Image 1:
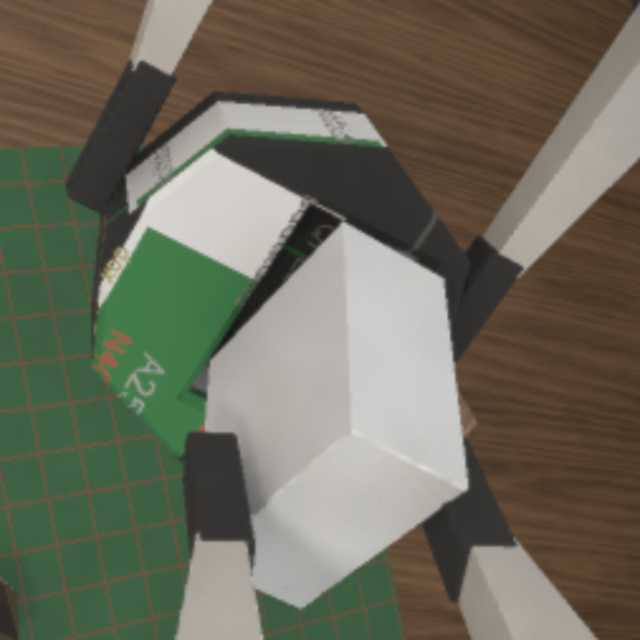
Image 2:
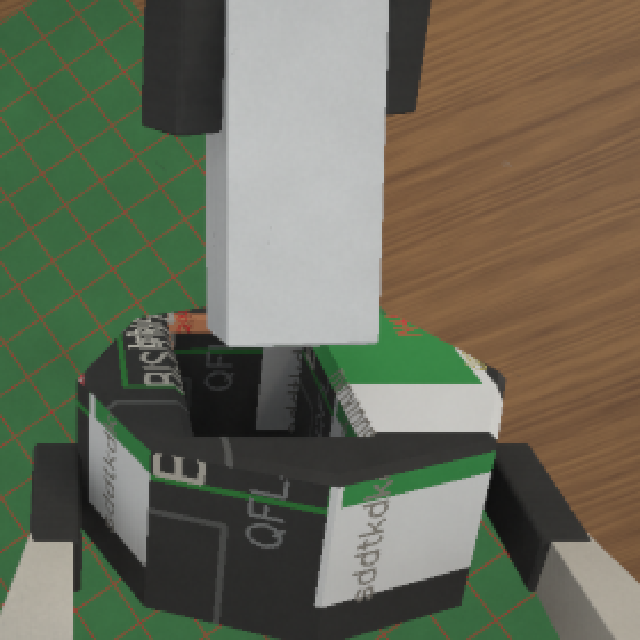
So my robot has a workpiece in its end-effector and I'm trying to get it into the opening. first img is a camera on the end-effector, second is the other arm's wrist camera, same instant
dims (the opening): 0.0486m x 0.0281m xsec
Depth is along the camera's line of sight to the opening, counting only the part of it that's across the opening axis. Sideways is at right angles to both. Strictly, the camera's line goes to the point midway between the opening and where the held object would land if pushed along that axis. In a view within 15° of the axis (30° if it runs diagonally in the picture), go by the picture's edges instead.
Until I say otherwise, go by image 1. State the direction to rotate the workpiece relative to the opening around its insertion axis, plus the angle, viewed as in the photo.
counterclockwise, 3°

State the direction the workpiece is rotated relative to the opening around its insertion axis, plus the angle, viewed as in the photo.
clockwise, 3°

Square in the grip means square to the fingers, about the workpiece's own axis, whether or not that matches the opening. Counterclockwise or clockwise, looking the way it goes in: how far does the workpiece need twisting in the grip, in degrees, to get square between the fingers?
counterclockwise, 29 degrees

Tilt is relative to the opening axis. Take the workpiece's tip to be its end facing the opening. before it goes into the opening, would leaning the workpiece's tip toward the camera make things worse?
yes

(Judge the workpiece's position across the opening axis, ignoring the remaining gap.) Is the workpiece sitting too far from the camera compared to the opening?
No

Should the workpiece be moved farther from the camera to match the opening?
Yes

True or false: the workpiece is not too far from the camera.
True

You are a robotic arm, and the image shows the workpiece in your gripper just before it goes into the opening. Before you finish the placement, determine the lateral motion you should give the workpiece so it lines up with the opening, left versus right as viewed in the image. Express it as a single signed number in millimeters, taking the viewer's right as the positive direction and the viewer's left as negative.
-4 mm

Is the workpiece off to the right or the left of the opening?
It's off to the right.

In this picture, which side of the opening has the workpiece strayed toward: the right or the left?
It has strayed toward the right.

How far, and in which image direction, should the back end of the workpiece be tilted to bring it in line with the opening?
13° to the right

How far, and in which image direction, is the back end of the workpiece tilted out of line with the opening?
13° to the left
